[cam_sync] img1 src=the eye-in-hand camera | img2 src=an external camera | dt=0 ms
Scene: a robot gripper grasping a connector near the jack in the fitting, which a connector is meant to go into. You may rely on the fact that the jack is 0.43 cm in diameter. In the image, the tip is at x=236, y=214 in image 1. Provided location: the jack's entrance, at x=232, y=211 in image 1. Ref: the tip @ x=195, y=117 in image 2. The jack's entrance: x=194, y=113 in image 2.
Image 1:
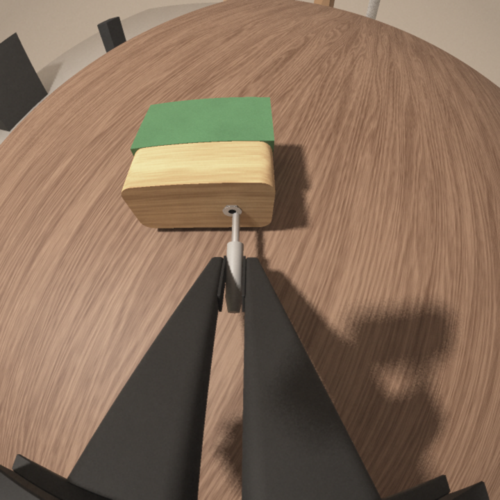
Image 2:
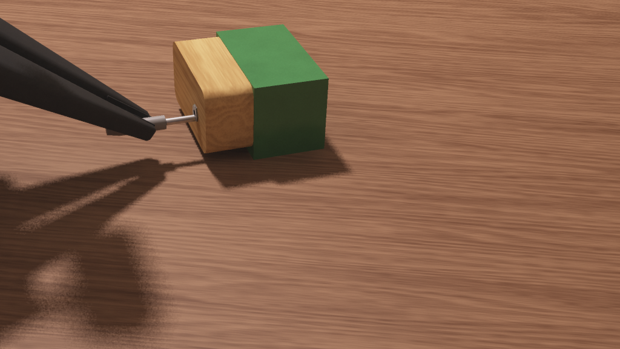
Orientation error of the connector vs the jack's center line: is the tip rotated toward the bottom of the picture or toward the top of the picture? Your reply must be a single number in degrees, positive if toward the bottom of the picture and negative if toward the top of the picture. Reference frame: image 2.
0
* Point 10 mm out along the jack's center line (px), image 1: x=231, y=228
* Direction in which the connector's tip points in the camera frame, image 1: [0.00, -0.92, 0.40]
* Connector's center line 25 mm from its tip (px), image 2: x=152, y=123
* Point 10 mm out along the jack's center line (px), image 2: x=177, y=115
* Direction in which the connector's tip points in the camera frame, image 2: [0.93, -0.16, 0.32]
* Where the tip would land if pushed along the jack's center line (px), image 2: x=195, y=117
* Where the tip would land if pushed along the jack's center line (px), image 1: x=236, y=213
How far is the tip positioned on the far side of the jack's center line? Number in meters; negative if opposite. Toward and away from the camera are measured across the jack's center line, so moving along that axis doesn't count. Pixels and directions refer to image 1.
0.0019
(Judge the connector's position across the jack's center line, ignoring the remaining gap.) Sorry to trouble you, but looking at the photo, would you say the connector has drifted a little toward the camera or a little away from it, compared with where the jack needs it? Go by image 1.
away
